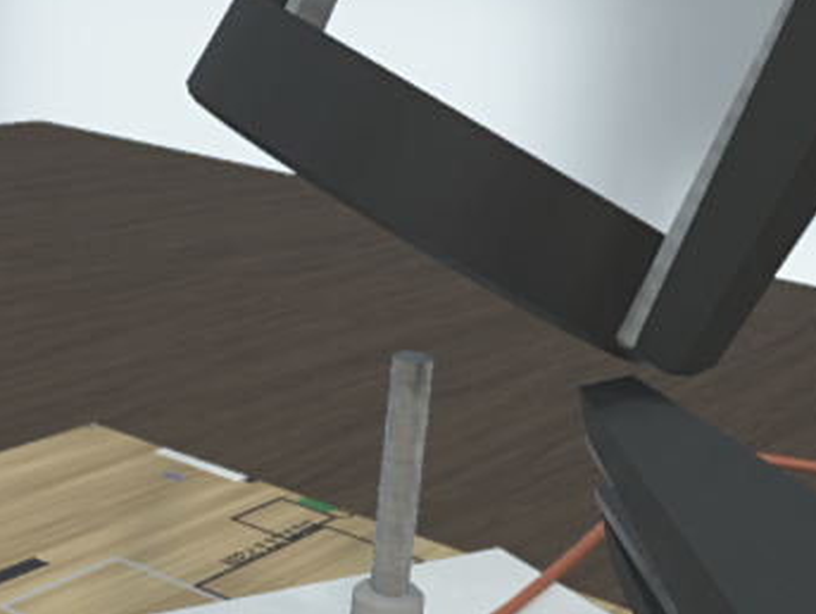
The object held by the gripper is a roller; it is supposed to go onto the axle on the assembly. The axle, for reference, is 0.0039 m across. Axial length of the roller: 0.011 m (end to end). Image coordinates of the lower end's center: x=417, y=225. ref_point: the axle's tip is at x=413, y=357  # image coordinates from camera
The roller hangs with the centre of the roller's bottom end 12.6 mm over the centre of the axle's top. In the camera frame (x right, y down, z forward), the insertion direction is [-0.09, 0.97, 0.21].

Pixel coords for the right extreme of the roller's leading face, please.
x=650, y=364
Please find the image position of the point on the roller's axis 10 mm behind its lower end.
x=470, y=136
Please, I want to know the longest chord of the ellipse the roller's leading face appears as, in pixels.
547
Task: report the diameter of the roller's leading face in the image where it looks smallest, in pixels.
36
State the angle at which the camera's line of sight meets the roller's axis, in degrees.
86.3
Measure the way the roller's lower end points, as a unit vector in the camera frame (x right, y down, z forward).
[-0.51, 0.86, 0.10]
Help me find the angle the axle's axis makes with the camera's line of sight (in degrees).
73.9
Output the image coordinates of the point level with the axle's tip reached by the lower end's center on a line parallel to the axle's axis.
x=404, y=350
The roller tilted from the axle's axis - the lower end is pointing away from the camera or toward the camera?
toward
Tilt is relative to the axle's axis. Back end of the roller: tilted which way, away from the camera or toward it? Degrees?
Away from the camera, 7.5°
